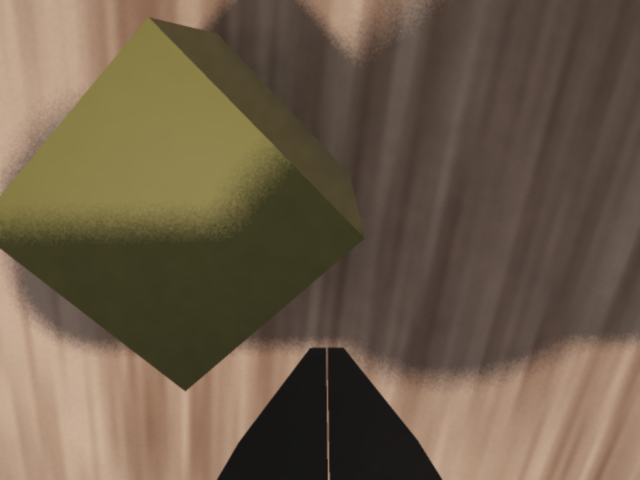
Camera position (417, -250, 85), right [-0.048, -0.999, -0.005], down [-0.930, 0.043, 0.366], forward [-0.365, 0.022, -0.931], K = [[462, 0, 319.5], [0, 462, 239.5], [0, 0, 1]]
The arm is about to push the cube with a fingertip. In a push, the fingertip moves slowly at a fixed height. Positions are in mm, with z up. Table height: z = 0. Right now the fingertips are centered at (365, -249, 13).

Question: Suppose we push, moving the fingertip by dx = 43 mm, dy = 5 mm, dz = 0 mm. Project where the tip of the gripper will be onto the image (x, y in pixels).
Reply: (279, 120)

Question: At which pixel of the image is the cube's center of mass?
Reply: (202, 195)

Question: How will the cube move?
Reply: It slides, and turns counterclockwise by about 30° (seen from above).
